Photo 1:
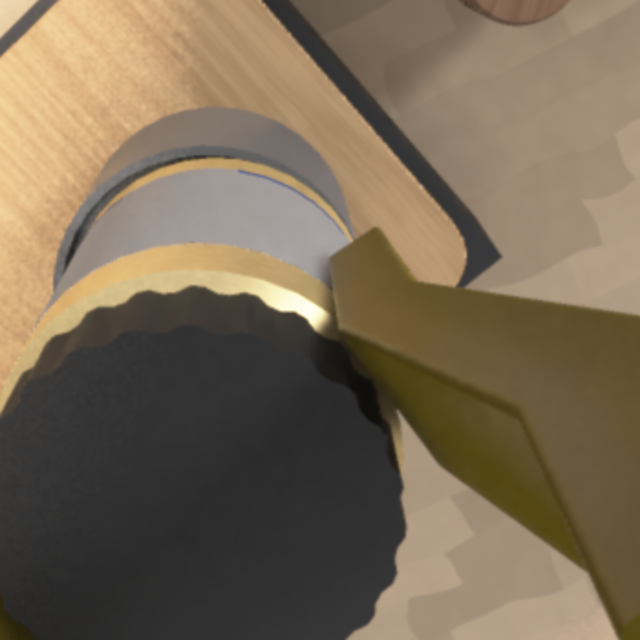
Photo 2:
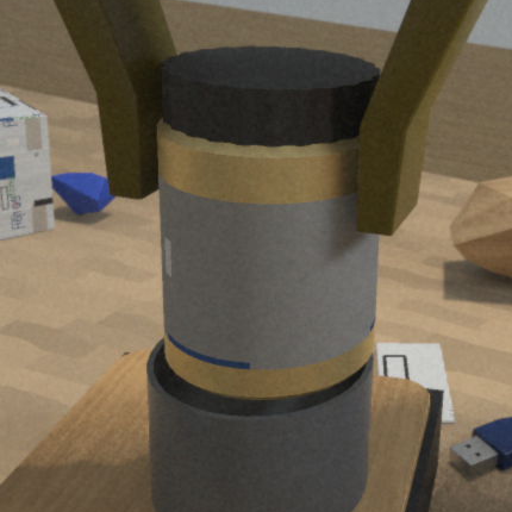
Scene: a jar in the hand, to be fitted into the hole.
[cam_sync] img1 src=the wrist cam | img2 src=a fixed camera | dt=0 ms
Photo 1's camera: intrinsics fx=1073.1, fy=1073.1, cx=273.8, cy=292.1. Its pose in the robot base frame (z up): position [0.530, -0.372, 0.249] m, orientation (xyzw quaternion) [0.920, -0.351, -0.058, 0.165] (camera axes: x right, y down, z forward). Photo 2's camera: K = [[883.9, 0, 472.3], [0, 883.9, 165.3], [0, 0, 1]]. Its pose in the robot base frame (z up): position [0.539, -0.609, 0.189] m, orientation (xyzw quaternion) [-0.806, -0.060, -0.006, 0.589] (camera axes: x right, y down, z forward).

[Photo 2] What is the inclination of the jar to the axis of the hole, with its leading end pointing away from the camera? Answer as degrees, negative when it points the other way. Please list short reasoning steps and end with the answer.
Leading end at [272, 348]
50 mm back along its center line: [273, 158]
If it were straight, that would be at [274, 159]
The difference has a component of 0.5 px further from the camera
At about 1.31 px/mm, that's 0.5 / 1.31 = 0.4 mm
Its back end leans asin(0.4 / 50) = 0° that way
So: 0
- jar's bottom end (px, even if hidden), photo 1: [220, 298]
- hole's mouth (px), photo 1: [209, 300]
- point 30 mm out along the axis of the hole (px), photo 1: [200, 369]
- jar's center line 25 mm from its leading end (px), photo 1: [212, 356]
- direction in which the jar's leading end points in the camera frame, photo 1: [0.00, -0.35, 0.94]
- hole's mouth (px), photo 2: [263, 356]
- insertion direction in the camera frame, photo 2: [-0.08, 0.95, 0.31]
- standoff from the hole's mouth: 2.8 mm
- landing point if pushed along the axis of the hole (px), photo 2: [272, 358]
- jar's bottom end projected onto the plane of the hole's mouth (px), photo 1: [220, 293]

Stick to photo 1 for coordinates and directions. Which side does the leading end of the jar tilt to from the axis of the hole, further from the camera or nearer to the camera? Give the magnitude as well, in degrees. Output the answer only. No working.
0°

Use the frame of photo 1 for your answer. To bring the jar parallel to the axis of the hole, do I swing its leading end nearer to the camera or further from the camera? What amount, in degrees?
0°

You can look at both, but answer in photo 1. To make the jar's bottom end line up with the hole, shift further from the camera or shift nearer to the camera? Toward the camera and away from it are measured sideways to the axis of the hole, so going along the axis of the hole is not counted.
further

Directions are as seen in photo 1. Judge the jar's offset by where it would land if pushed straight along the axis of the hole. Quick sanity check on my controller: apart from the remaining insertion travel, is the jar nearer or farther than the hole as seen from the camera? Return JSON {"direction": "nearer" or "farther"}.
{"direction": "nearer"}
